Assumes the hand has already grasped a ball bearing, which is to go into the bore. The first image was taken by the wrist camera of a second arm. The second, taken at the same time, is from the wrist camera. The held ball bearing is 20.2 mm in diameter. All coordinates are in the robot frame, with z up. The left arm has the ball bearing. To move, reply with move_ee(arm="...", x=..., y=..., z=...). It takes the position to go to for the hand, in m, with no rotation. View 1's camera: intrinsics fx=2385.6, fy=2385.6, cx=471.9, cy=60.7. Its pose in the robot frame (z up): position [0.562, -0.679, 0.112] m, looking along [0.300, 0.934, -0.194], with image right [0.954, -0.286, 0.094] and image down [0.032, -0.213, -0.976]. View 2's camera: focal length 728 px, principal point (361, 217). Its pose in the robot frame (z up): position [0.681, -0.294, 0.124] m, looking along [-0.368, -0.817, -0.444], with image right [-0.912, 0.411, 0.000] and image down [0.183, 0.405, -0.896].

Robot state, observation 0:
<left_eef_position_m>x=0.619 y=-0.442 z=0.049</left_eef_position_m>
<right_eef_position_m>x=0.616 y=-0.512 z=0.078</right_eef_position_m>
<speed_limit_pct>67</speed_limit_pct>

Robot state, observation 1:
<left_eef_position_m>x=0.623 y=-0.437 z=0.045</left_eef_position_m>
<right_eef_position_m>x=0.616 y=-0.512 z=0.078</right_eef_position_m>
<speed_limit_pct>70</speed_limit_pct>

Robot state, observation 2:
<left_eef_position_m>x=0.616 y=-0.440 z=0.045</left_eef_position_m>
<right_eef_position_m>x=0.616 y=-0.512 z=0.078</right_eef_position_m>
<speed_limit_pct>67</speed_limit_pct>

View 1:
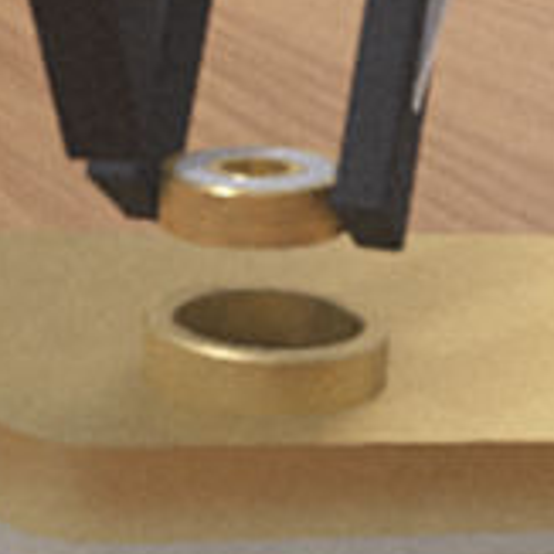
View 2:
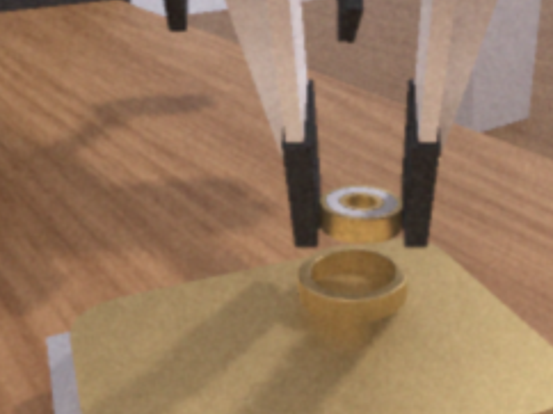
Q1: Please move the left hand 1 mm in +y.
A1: move_ee(arm="left", x=0.616, y=-0.439, z=0.045)
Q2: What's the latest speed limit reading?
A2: 67%
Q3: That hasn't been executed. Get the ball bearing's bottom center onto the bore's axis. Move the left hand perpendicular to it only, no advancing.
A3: move_ee(arm="left", x=0.619, y=-0.438, z=0.045)
